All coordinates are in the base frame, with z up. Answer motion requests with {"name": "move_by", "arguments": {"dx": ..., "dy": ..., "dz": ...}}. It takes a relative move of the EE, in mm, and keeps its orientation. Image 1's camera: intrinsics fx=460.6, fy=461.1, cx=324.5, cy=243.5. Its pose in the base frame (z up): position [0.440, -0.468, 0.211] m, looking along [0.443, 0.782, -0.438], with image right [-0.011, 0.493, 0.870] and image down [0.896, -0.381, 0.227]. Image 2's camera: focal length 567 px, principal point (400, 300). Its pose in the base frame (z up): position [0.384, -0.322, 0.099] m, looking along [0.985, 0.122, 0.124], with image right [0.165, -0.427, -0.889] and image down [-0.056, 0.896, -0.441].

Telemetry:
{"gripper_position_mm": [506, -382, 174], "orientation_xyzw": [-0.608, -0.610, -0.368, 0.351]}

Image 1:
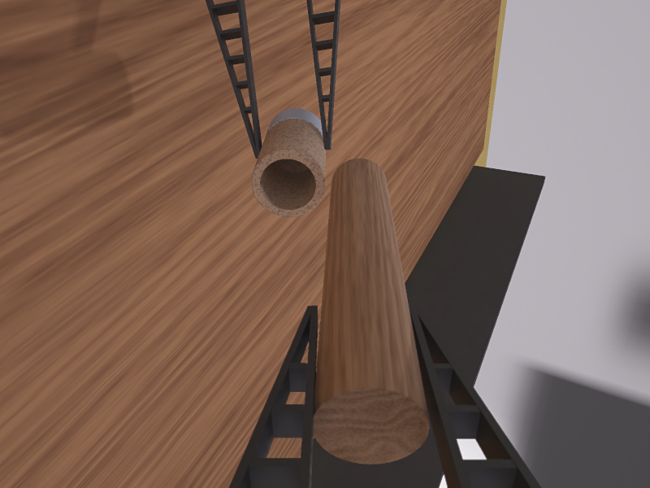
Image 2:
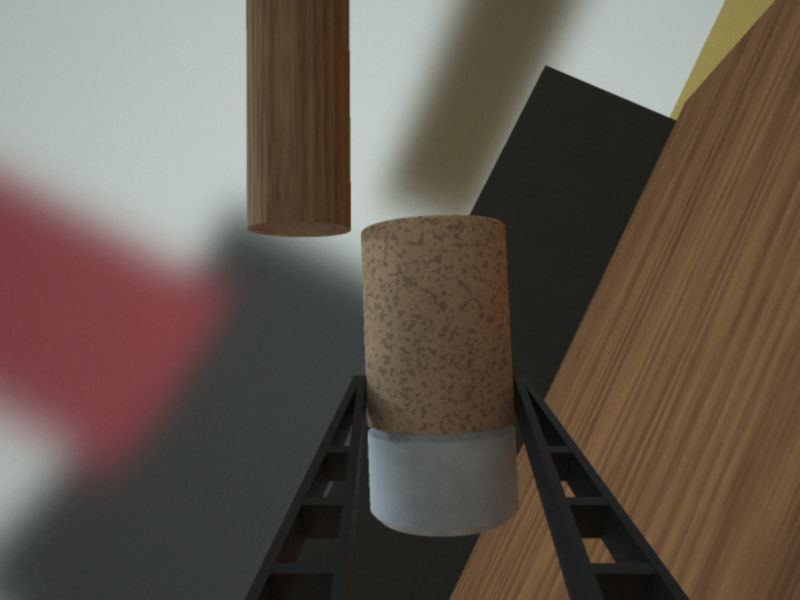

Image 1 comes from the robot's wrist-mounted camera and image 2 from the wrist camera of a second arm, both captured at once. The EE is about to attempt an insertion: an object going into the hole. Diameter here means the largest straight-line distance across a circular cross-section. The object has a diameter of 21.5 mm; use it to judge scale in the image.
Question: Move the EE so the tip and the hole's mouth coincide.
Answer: {"name": "move_by", "arguments": {"dx": 1, "dy": -12, "dz": -25}}
